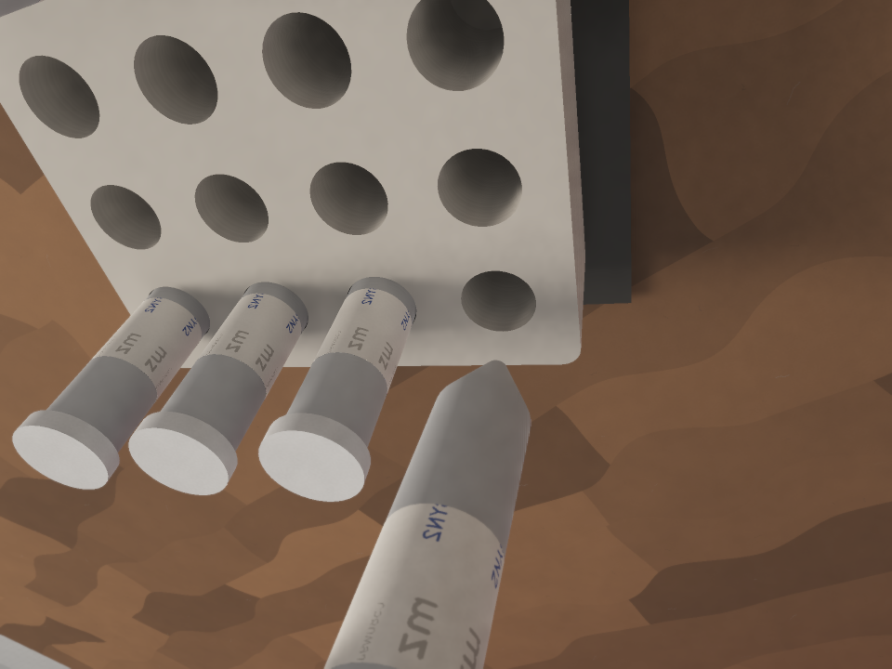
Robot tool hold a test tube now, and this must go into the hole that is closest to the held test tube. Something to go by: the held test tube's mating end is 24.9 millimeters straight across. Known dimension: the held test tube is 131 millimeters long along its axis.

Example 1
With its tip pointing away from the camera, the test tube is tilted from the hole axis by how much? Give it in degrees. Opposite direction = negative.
9

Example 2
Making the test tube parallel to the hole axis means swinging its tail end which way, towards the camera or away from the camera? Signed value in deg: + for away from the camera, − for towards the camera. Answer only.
9

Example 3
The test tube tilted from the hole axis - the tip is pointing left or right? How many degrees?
Right, 4°

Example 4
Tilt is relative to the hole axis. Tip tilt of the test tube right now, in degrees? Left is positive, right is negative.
-4°

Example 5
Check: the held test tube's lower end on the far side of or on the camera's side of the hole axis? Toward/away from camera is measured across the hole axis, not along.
Camera's side
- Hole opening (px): (498, 302)
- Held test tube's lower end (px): (496, 369)
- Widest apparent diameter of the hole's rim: 75 px
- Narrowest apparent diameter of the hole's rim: 59 px
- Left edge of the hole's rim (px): (461, 294)
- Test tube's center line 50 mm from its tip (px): (458, 496)
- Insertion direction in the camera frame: [0.19, -0.64, 0.75]
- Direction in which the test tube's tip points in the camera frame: [0.23, -0.51, 0.83]
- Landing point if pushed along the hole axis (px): (512, 285)
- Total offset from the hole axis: 8.9 mm
